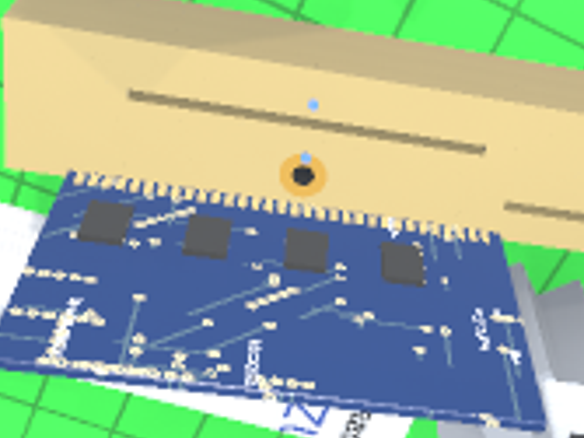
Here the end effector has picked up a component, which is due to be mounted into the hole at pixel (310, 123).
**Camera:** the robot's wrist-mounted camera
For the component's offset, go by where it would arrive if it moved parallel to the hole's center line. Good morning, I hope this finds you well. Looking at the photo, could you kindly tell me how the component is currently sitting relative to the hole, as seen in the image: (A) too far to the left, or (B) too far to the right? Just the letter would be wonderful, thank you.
A

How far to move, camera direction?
3.2 mm away from the camera.

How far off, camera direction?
3.2 mm too close to the camera.
